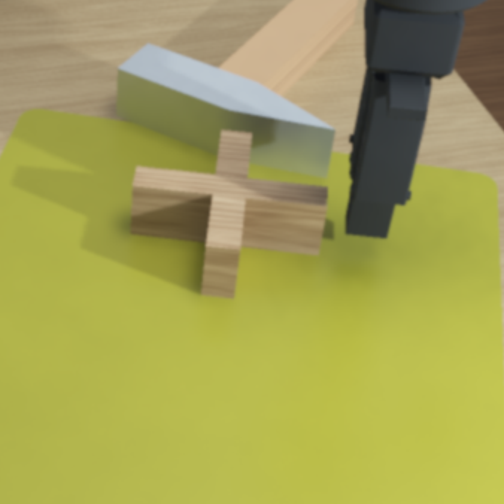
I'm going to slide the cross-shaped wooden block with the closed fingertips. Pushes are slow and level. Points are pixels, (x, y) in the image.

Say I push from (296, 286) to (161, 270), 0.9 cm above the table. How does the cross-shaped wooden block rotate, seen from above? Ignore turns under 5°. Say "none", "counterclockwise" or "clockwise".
clockwise
